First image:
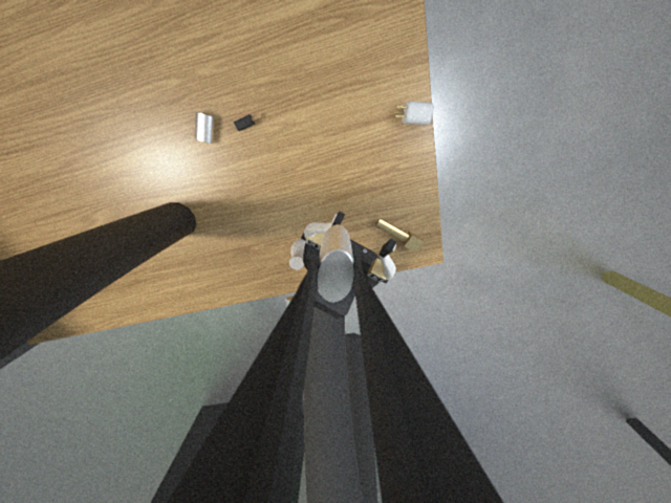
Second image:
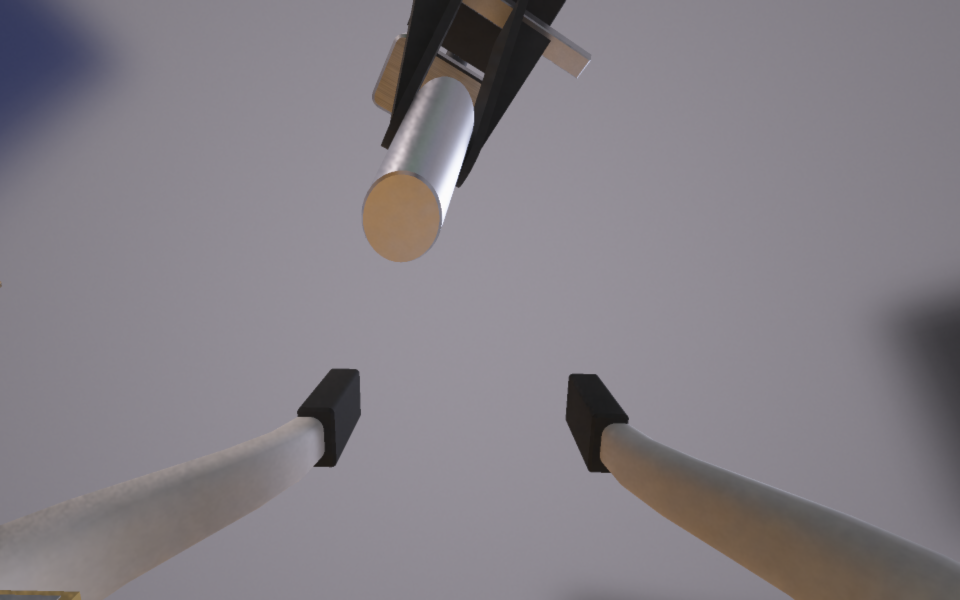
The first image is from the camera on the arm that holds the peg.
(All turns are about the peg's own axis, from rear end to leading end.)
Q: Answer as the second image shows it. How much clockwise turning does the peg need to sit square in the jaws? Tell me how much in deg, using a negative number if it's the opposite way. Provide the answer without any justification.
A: 9
